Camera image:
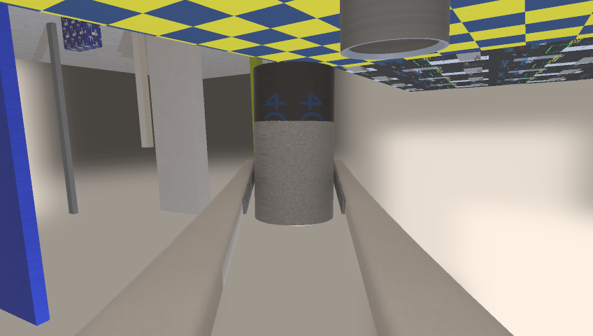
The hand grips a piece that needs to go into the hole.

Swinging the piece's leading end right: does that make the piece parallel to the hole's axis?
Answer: No
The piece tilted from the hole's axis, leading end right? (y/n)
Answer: Yes
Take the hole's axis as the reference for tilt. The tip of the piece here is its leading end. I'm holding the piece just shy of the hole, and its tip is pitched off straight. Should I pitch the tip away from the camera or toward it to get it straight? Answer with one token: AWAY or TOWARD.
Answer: TOWARD
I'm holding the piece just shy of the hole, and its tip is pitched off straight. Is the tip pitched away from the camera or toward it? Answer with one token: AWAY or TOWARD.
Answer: AWAY
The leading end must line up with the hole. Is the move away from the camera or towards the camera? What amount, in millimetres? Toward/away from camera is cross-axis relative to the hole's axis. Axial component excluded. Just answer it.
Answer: Away, 6.6 mm
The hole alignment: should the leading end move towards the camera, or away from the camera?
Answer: Away
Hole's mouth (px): (392, 50)
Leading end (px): (294, 69)
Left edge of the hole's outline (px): (348, 53)
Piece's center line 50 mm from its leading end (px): (294, 190)
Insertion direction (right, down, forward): [-0.03, -0.99, -0.14]
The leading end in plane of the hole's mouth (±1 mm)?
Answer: No
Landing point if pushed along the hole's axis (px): (293, 53)
